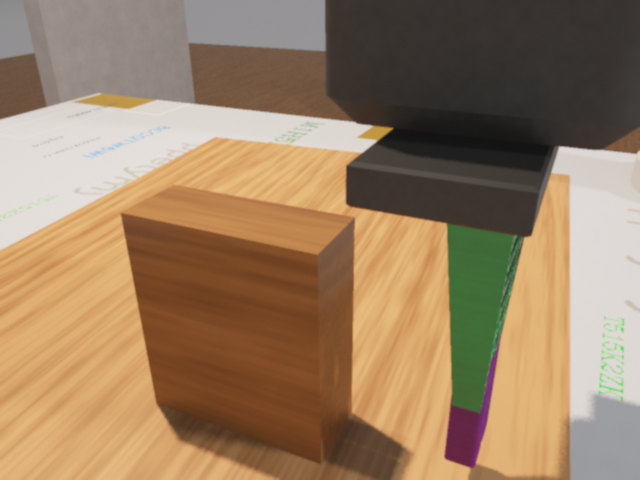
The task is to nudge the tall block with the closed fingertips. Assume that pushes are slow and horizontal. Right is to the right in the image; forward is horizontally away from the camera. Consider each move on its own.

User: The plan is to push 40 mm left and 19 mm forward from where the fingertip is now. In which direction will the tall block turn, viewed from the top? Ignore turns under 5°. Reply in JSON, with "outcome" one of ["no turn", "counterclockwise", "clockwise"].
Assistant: {"outcome": "no turn"}

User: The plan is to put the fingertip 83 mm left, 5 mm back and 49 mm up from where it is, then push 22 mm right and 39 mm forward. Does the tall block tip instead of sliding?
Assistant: Yes

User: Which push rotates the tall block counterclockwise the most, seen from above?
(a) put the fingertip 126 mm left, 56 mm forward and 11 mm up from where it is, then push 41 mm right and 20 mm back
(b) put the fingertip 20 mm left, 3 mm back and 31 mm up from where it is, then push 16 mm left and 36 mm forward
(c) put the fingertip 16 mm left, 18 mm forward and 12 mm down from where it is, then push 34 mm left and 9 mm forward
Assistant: (b)
